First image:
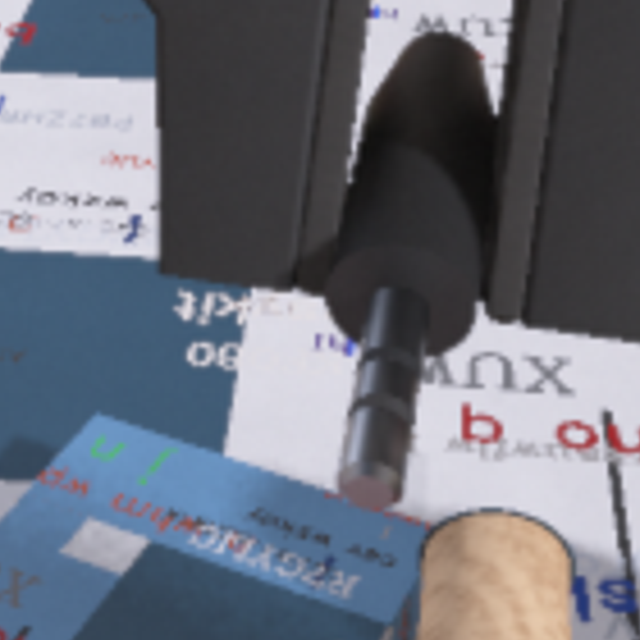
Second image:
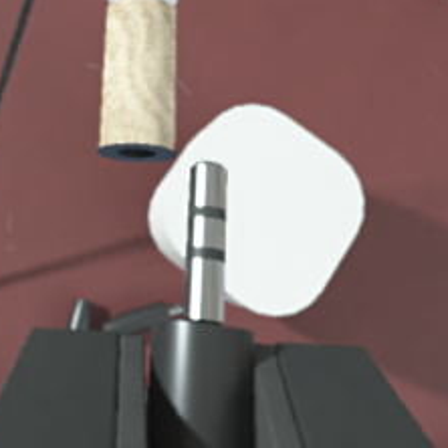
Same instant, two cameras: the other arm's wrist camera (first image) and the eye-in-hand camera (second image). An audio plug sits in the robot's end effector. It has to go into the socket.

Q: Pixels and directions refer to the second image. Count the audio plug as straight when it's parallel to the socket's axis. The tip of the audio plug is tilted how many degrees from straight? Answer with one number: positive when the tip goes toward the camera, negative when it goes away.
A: -2°

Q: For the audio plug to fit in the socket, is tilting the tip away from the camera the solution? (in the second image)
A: No

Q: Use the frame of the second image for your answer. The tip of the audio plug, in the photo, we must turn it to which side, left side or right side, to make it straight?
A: left

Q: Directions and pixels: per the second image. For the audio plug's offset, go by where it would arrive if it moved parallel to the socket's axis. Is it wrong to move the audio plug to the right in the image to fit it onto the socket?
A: Yes

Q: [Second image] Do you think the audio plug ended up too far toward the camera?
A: Yes

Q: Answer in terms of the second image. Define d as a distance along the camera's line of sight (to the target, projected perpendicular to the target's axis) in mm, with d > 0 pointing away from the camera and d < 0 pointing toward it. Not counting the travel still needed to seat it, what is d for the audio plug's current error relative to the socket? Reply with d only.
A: -1.9

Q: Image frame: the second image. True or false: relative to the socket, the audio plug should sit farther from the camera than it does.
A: True
